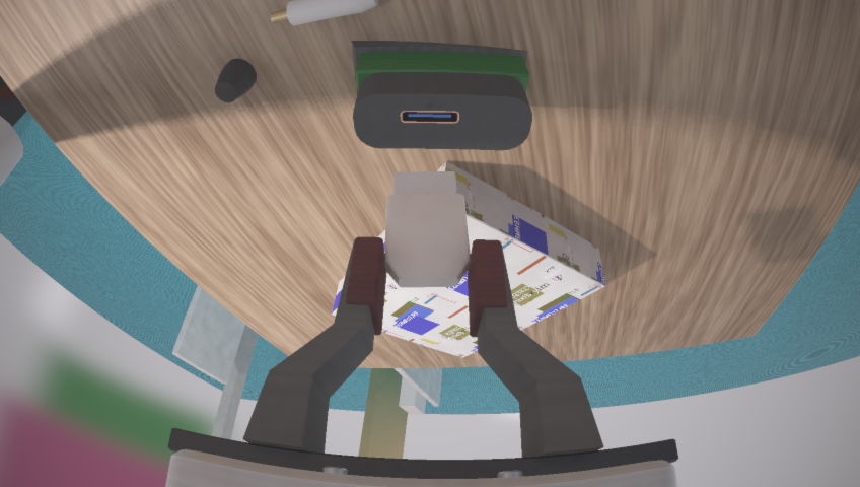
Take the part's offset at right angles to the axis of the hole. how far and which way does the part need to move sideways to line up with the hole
2.0 mm right

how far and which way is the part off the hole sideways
2.0 mm left

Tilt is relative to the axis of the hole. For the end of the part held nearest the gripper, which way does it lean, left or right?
right

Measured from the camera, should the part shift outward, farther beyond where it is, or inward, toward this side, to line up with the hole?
Inward

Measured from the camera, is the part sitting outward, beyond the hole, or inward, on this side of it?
Outward

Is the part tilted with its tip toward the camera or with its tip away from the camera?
It's tilted 2.8° with its tip toward the camera.

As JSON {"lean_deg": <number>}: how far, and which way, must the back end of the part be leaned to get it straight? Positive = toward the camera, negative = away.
{"lean_deg": 2.8}

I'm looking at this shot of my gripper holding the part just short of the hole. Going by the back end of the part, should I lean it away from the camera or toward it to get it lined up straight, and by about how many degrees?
Toward the camera, 2.8°
